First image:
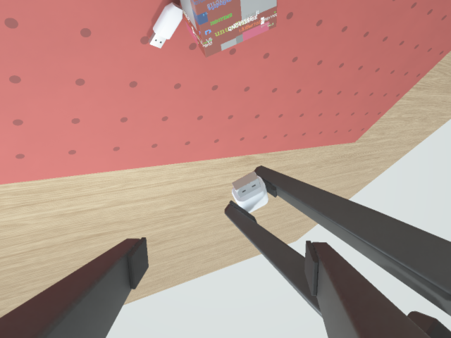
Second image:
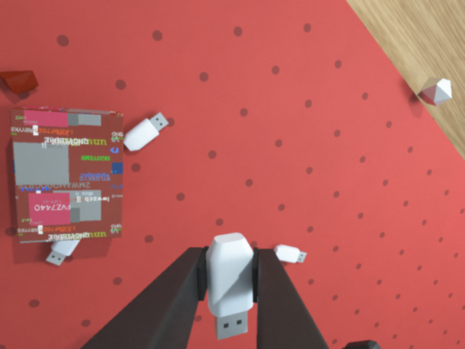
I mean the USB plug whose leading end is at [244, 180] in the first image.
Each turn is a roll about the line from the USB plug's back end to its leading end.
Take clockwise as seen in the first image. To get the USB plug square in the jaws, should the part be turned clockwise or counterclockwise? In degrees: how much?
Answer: 25 degrees counterclockwise
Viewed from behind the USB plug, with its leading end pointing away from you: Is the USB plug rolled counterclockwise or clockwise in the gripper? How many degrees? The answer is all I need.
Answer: 25 degrees counterclockwise
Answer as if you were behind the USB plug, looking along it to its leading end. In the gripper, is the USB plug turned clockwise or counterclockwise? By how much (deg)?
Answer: 25 degrees counterclockwise
